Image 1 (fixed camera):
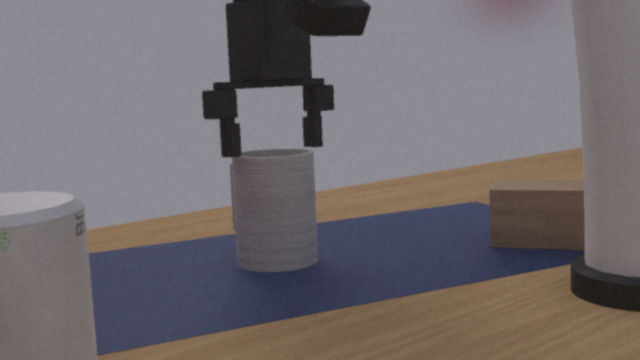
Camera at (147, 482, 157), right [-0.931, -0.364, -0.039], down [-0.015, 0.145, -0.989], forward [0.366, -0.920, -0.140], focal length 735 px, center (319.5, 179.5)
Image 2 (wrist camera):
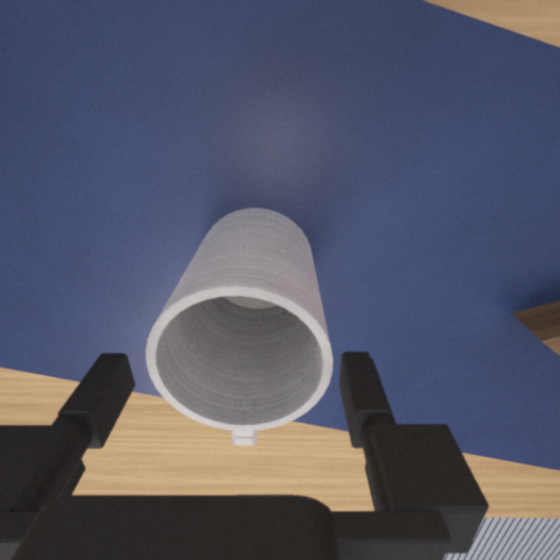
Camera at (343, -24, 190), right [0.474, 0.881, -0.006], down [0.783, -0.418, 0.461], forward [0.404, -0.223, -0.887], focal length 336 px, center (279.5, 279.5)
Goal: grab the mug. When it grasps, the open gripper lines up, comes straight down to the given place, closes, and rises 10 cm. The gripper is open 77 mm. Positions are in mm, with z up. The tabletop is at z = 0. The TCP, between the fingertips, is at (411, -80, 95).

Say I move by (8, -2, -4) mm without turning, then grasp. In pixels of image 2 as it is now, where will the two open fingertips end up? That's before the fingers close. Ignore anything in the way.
(146, 377) and (342, 376)

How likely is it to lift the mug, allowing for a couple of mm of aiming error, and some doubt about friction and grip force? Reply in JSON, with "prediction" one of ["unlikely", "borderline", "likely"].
{"prediction": "likely"}

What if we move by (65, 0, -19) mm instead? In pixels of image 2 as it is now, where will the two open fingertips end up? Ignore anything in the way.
(232, 431) and (386, 430)

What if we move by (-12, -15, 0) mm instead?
(79, 362) and (289, 361)
